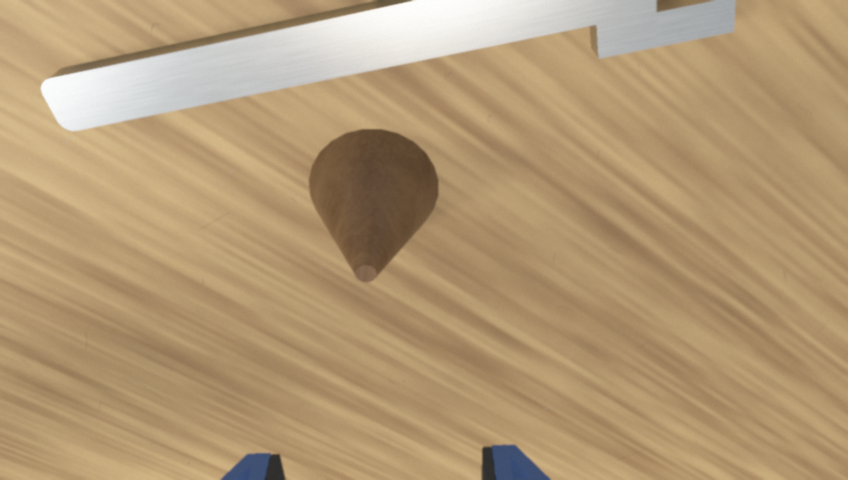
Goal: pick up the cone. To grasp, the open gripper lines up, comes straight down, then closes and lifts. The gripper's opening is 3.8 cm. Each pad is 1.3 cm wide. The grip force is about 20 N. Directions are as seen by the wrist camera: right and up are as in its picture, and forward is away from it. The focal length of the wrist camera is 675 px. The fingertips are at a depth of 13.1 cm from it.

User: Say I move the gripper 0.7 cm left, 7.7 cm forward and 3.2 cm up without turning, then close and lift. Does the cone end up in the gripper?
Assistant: No
